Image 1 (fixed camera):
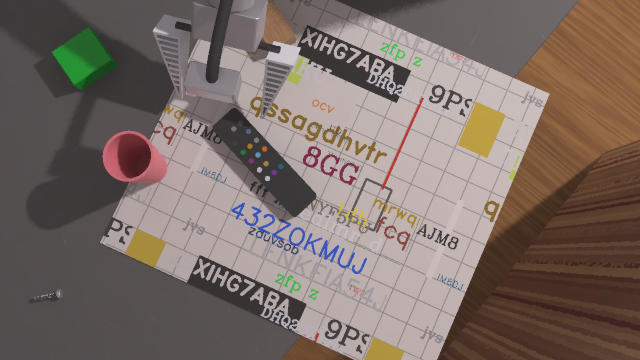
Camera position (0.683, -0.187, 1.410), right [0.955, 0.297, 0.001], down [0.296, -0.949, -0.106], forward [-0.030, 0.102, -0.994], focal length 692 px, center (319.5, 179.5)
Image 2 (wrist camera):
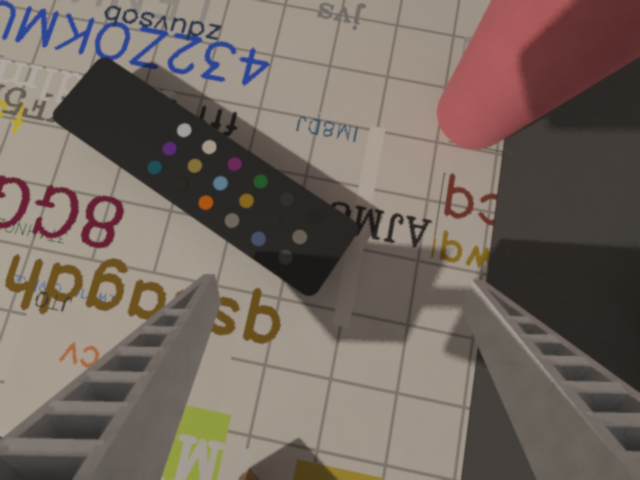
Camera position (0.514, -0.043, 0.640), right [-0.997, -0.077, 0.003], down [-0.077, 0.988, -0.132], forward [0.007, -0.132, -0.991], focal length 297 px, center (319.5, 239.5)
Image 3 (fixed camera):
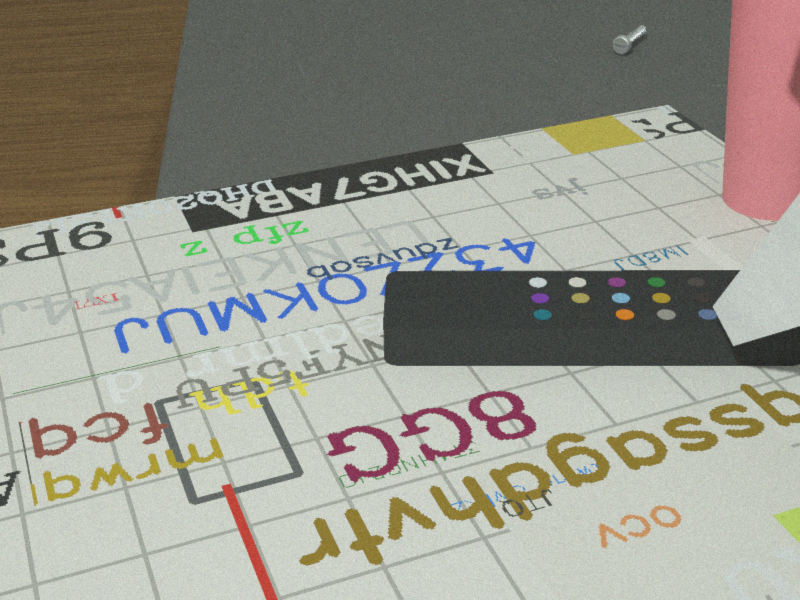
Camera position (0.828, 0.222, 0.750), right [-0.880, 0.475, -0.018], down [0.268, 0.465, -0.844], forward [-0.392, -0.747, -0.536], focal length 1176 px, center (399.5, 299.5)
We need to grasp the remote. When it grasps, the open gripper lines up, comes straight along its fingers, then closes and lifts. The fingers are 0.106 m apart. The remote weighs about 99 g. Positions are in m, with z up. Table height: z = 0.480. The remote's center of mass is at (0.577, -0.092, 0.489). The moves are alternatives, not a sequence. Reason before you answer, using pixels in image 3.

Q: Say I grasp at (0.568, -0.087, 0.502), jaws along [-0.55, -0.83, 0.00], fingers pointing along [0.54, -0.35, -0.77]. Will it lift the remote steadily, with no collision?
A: Open fingertips: (627, 368) and (609, 225)
Their height above the table: 0.022 m
Way in: clear.
The fingers overlap it by 0.001 m from their tips.
They meet a corner or a slope.
That's too steep for friction to hold.
Answer: No

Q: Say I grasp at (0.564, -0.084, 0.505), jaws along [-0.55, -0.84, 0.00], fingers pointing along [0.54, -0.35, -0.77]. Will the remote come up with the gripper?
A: Open fingertips: (642, 361) and (621, 218)
Their height above the table: 0.025 m
Way in: clear.
Between the pads: nothing. They close 0.004 m short of it.
Answer: No.

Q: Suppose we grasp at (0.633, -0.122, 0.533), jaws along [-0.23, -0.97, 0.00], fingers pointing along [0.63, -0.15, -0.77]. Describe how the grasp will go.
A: Open fingertips: (394, 164) and (474, 293)
Their height above the table: 0.053 m
Way in: clear.
Between the pads: nothing. They close 0.040 m short of it.
Answer: The fingers miss it, and close on air.
